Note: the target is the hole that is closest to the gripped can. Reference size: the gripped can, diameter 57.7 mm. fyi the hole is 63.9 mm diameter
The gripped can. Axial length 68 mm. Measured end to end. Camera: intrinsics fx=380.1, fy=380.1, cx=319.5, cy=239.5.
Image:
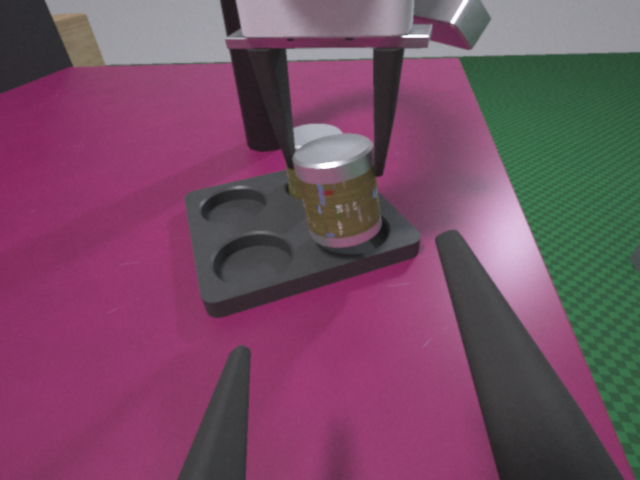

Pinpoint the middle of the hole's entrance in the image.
(350, 228)

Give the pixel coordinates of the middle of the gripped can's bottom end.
(345, 228)

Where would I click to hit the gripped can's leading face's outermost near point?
(345, 247)

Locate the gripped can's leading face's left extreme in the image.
(313, 232)

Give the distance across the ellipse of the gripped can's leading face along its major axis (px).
67 px

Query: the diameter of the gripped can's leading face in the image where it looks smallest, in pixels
36 px

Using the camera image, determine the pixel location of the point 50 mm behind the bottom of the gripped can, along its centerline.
(335, 171)

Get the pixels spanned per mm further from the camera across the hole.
0.7

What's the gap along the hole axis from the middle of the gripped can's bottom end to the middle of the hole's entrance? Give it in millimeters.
13.6 mm

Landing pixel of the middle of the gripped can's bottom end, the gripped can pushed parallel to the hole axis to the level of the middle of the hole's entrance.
(346, 241)

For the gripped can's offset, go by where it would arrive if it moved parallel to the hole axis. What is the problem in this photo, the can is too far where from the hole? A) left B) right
A

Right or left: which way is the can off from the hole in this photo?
It's off to the left.

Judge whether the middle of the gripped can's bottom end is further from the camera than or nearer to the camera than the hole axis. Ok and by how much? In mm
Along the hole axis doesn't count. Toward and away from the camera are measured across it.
nearer, 17.6 mm

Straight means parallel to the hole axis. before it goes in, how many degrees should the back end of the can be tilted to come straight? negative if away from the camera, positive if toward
+4°

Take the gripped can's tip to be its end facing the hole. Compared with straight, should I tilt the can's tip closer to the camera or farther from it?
Farther from the camera.

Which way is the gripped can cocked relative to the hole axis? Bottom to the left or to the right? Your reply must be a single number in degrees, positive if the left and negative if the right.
-7

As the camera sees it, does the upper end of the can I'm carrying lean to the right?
No

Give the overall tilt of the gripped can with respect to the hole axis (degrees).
8 degrees

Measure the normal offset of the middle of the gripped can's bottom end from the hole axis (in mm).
18.0 mm
